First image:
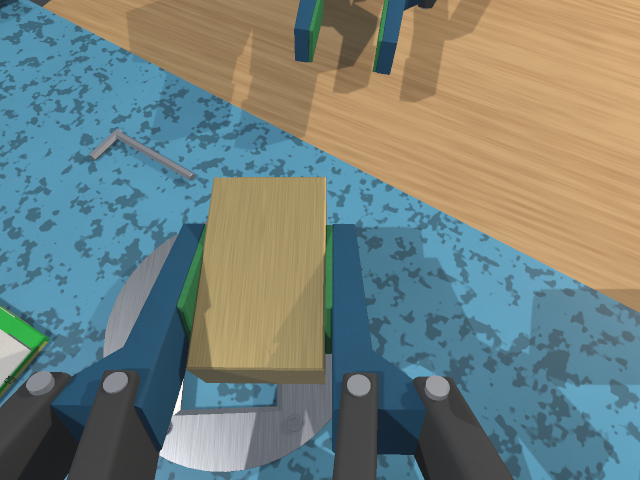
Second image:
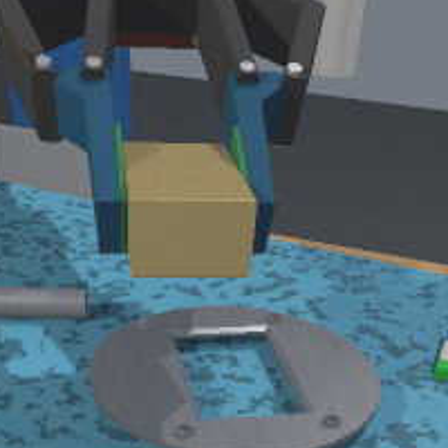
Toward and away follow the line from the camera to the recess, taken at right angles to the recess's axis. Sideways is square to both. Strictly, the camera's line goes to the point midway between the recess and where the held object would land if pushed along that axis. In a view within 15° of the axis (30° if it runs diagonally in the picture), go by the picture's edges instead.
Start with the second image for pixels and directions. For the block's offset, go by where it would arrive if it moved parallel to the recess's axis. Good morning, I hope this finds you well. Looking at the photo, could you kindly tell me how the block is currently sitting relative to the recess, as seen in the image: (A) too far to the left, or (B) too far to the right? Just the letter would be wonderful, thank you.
A

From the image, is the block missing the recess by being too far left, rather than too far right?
Yes

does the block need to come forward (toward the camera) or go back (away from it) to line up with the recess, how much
back, 3.6 mm

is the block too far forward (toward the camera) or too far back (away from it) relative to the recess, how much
too far forward, 3.6 mm

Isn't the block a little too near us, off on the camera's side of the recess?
Yes

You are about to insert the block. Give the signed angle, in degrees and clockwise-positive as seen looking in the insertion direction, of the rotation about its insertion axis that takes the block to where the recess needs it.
-2.9°

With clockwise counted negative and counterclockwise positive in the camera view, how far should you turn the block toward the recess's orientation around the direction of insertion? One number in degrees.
+2.9°
